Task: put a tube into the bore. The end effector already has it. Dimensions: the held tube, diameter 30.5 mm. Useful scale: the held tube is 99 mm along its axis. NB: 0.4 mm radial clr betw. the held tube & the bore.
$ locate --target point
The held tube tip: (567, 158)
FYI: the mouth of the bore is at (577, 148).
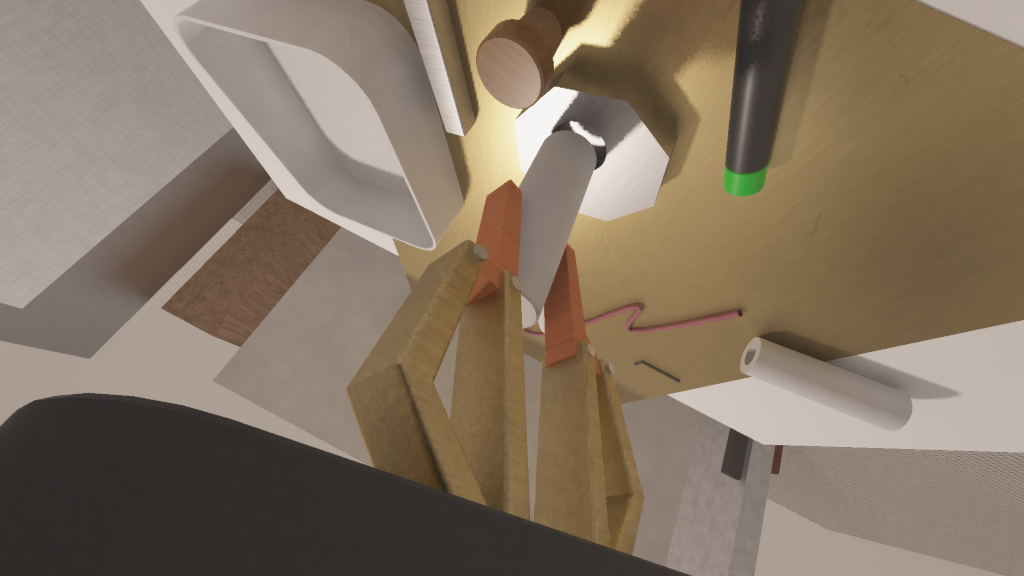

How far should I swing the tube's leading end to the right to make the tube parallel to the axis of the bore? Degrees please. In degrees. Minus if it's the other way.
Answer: 3.3
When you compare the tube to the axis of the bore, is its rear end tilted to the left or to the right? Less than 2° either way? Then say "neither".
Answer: right
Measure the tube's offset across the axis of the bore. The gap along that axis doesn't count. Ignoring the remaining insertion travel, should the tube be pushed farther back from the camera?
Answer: No.
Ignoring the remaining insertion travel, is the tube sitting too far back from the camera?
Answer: Yes.
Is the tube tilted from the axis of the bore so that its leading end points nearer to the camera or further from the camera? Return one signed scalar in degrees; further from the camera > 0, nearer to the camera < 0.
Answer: 11.2
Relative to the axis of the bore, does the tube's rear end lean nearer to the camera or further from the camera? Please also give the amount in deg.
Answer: nearer, 11.2°
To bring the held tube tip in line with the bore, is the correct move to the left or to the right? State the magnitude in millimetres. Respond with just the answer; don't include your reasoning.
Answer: right, 2.1 mm
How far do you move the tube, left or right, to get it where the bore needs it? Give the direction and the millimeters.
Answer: 2.1 mm right
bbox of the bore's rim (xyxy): [550, 121, 606, 171]
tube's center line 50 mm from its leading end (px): (539, 220)
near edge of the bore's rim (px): (590, 127)
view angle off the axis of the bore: 44.8°
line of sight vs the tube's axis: 35.5°
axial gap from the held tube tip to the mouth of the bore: 5.8 mm
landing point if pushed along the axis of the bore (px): (571, 150)
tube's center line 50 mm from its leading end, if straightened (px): (527, 229)
